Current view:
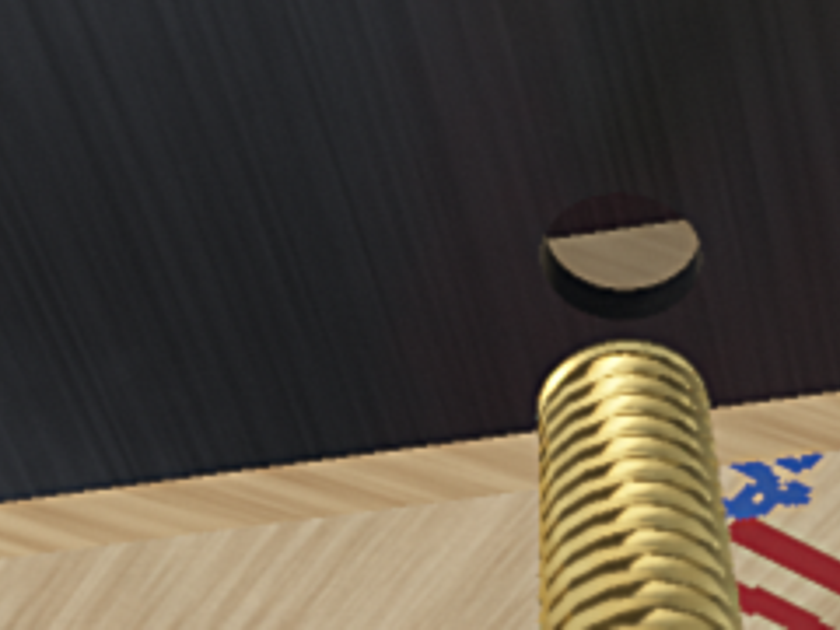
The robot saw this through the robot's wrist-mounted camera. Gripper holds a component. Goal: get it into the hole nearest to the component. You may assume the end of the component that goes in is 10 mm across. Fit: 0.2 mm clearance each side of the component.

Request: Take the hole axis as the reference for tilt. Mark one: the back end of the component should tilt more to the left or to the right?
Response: left
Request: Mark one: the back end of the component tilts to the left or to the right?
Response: right
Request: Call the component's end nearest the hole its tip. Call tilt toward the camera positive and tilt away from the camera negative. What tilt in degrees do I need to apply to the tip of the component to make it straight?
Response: +4°
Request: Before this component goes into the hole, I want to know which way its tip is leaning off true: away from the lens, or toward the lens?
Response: Away from the lens
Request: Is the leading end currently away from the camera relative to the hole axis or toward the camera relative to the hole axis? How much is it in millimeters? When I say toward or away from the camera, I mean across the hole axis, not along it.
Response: 0 mm
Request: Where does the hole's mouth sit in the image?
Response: [620, 258]
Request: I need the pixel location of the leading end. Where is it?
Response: [623, 405]
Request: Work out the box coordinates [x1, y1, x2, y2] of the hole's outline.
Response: [540, 193, 701, 320]
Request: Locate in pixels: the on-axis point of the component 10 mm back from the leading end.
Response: [633, 538]
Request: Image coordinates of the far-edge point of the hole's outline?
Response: [616, 320]
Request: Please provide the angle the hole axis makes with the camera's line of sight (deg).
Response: 40
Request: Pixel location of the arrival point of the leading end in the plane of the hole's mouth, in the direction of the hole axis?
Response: [632, 259]
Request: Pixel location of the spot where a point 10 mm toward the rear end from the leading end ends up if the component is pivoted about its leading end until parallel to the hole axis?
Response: [614, 549]
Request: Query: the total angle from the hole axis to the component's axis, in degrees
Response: 7
